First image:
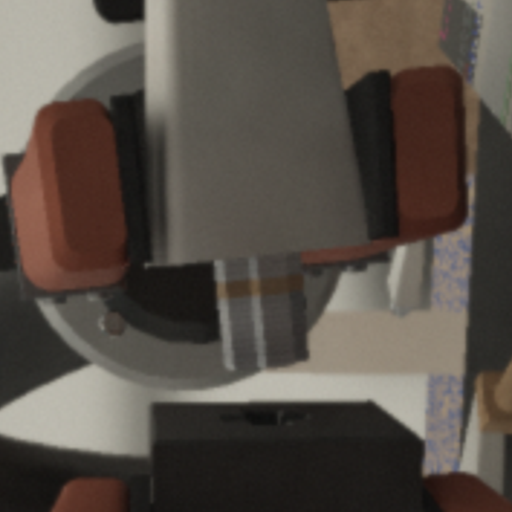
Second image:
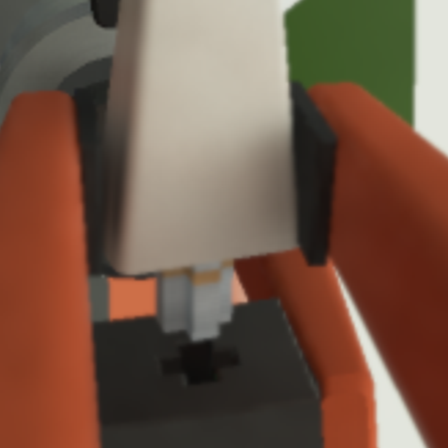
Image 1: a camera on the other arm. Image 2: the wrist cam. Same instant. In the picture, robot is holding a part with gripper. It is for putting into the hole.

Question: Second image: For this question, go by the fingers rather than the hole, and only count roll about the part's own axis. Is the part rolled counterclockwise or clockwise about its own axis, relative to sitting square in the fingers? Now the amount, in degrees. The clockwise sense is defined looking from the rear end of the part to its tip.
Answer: 13° counterclockwise

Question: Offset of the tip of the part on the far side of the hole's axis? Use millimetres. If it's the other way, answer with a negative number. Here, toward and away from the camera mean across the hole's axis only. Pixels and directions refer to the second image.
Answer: 0.0

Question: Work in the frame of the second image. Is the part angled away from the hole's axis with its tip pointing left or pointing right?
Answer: Left

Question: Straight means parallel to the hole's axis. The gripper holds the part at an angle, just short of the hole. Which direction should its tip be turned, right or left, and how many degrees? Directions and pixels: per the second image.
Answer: Right, 6 degrees

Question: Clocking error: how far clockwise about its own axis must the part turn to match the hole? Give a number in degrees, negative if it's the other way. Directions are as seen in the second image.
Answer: 13

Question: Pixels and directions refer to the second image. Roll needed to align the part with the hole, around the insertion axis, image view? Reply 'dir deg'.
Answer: cw 13

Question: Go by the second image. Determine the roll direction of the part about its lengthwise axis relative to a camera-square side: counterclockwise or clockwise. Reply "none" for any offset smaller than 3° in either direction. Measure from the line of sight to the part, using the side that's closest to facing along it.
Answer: Counterclockwise

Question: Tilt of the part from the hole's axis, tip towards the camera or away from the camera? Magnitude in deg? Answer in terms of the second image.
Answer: 1° away

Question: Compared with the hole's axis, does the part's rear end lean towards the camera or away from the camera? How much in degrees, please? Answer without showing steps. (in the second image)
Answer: 1° towards
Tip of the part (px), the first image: [267, 364]
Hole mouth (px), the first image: [265, 416]
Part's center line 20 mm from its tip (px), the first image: [247, 148]
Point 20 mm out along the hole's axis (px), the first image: [268, 205]
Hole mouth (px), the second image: [197, 360]
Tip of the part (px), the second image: [193, 320]
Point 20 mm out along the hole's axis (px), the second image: [182, 196]
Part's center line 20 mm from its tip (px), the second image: [197, 151]
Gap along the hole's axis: 5.1 mm
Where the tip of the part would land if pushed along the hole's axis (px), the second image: [196, 360]
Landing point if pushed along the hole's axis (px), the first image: [266, 416]
